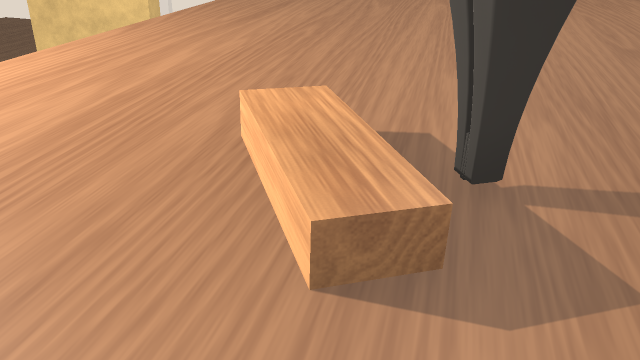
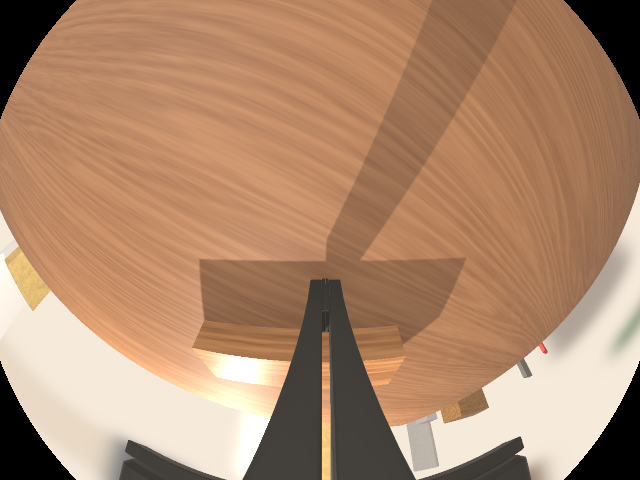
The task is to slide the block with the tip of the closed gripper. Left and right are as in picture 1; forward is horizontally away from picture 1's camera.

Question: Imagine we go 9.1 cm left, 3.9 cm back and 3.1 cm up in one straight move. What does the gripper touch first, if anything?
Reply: The block
